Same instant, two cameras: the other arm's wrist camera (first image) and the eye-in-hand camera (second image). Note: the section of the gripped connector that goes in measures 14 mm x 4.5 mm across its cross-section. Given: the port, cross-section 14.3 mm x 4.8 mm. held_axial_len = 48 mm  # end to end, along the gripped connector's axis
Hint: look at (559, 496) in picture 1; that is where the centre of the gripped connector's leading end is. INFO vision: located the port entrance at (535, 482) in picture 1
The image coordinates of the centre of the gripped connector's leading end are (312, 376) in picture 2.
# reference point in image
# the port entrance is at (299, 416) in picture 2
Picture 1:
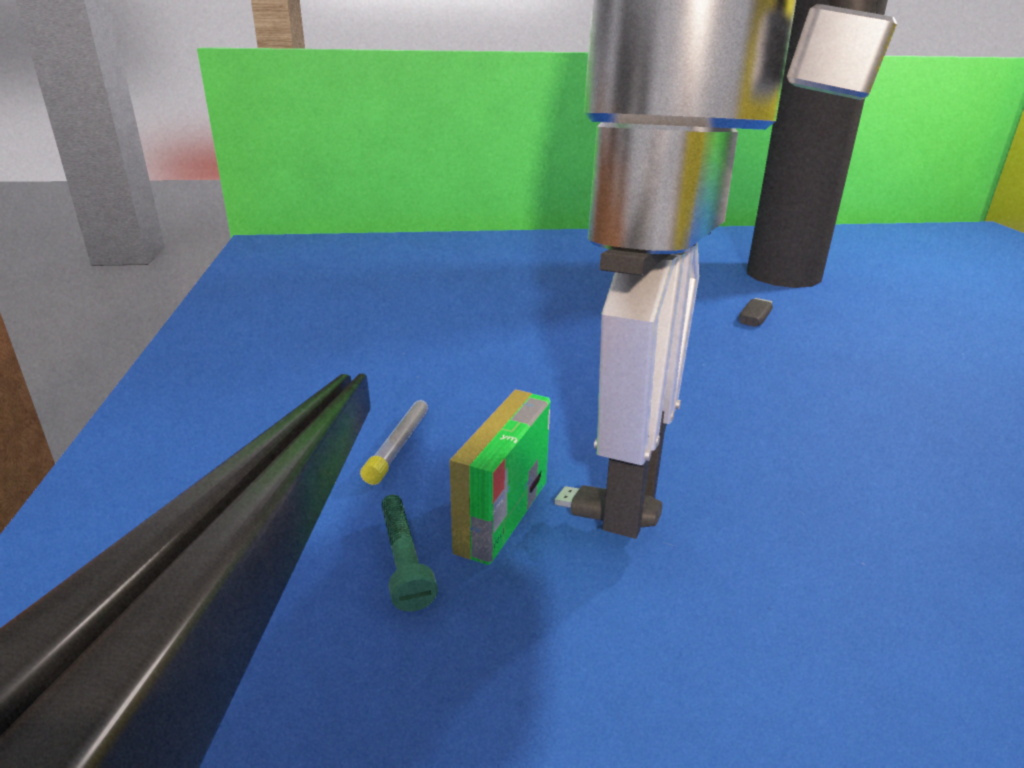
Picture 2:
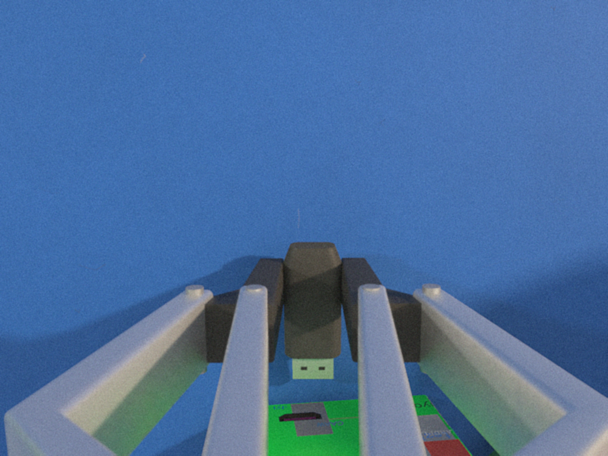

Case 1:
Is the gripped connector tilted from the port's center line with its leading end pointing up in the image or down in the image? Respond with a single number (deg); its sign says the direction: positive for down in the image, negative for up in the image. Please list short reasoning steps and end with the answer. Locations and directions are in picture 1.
Leading end at (559, 496)
30 mm back along its center line: (620, 507)
If it were straight, that would be at (620, 514)
The difference has a component of 6.7 px up in the image
At about 2.17 px/mm, that's 6.7 / 2.17 = 3.1 mm
Its back end leans asin(3.1 / 30) = 6° that way, so its leading end points down in the image
So: 6
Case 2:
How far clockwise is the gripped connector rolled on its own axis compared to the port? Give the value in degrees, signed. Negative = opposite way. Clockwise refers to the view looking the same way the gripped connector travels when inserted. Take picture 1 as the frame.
7
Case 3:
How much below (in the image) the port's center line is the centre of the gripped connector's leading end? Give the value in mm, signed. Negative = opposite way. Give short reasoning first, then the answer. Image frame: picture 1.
Leading end at (559, 496), port at (535, 482)
Gap along the axis ≈ 14.6 mm
Pushed straight in, it lands at (531, 488)
Its miss has a component of 6.6 px down in the image
Scale that way ≈ 2.06 px/mm
Offset = 6.6 / 2.06 = 3.2 mm
So: 3.2
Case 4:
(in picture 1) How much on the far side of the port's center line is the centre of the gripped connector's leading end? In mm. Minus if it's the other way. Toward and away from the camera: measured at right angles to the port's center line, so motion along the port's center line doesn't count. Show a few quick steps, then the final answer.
Picture 1: leading end at (559, 496), port at (535, 482)
Picture 2: leading end at (312, 376), port at (299, 416)
Let g be the gap along the axis, d the offset away from picture 1's camera, and s the offset downward in picture 1
s ≈ 3.2 mm
In picture 1 it looks 13.0 mm out along the axis: 0.96 g + 0.29 d = 13.0
In picture 2 it looks 4.8 mm across the axis (right is positive): -0.84 d + 0.54 s = 4.8
Solving: g = 14.6 mm, d = -3.7 mm
So: -3.7
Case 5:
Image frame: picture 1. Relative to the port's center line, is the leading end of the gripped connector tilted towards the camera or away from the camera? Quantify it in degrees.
Away, 4 degrees
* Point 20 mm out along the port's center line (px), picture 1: (573, 493)
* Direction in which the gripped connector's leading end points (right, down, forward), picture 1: [-0.91, -0.10, 0.40]
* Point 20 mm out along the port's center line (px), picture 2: (299, 362)
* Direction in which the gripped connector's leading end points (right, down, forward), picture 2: [0.01, 0.96, 0.26]
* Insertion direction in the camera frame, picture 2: [0.01, 0.99, 0.14]
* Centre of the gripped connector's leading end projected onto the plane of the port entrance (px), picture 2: (313, 415)
